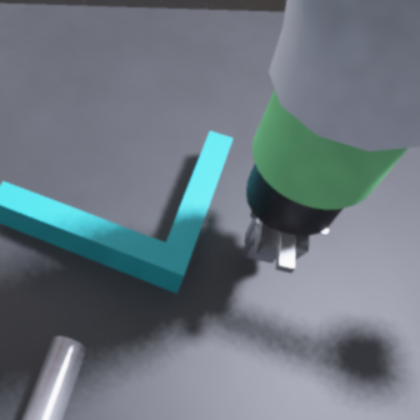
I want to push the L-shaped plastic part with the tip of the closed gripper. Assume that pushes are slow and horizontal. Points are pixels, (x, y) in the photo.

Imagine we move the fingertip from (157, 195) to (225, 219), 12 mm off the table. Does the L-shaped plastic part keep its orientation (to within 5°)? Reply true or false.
false
